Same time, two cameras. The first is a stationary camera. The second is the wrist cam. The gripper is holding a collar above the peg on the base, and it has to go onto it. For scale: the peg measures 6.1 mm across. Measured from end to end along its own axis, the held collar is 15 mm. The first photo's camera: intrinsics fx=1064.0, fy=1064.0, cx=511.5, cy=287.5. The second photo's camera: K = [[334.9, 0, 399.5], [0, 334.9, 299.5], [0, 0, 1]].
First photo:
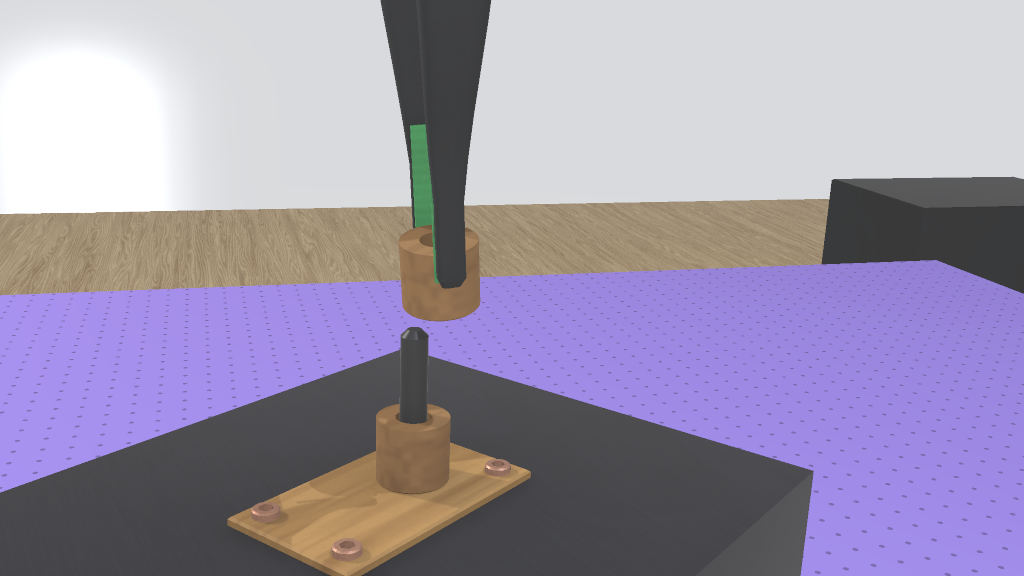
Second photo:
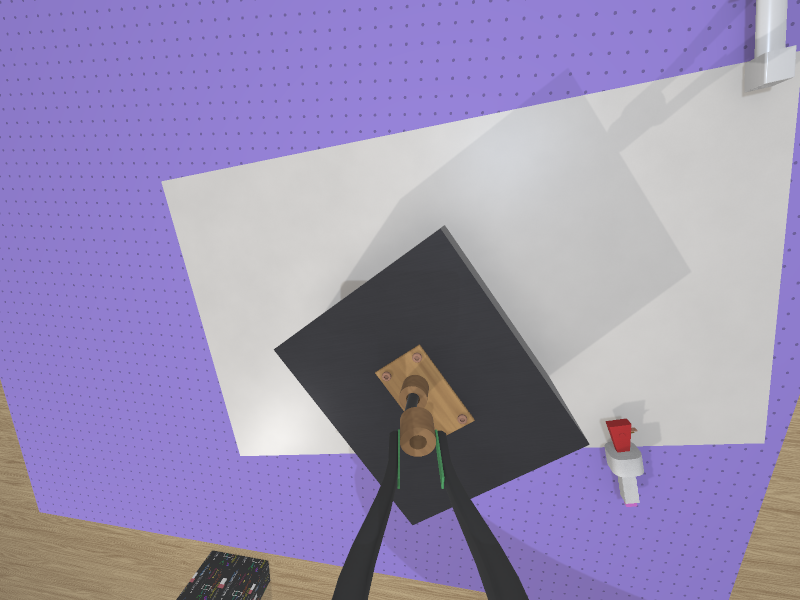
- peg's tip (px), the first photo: [414, 329]
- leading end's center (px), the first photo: [441, 303]
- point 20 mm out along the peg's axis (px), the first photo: [415, 238]
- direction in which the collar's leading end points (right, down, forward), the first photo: [0.01, 0.90, 0.44]
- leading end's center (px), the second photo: [416, 420]
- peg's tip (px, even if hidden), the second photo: [408, 419]
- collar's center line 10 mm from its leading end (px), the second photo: [417, 434]
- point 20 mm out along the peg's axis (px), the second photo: [402, 444]
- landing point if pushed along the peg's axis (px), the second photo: [418, 412]
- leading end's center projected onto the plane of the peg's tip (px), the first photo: [440, 335]
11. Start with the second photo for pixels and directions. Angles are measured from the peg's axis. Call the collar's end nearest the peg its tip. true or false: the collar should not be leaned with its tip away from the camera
false
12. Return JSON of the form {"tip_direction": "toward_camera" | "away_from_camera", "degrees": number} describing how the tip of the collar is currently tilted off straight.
{"tip_direction": "toward_camera", "degrees": 4}
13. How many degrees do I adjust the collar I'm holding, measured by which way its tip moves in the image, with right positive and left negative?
10°
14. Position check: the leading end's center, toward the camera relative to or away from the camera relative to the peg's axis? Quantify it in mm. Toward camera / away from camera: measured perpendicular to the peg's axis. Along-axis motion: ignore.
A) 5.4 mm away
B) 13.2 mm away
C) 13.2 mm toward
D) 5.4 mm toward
D
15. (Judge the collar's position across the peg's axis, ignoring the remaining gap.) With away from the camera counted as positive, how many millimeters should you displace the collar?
5.4 mm
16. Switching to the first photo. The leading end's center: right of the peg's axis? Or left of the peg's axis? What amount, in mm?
right, 5.6 mm
